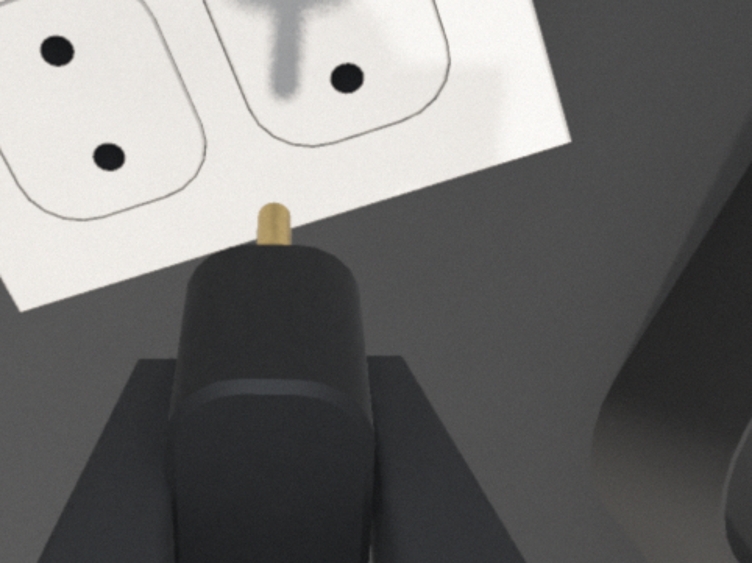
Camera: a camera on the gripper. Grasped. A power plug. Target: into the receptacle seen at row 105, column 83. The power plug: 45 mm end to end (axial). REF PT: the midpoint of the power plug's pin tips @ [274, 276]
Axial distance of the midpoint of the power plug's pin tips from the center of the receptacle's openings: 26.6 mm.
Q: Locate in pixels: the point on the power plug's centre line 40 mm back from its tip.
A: [270, 476]
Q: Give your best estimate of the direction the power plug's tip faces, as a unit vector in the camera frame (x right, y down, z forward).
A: [0.04, -0.44, 0.90]
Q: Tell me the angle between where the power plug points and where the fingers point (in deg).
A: 14°
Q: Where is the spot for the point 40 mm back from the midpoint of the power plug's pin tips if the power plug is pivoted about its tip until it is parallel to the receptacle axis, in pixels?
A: [279, 490]
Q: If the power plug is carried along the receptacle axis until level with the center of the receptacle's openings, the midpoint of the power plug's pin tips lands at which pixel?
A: [271, 177]
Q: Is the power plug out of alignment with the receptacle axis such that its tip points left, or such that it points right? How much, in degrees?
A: Right, 2°
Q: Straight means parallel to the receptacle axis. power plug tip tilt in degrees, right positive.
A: 2
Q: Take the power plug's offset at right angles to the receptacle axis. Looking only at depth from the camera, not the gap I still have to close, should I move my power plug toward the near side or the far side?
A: Toward the near side.
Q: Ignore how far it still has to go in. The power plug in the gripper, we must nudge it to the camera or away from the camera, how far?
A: To the camera, 8.8 mm.
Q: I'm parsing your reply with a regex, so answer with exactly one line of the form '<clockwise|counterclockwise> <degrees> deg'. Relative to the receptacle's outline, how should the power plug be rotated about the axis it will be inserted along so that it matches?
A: counterclockwise 20 deg
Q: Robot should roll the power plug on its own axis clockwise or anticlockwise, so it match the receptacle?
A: anticlockwise
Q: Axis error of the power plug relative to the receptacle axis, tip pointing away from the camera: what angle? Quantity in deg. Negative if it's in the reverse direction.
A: 3
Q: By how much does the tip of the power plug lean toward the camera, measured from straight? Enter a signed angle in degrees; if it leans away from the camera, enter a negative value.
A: -3°
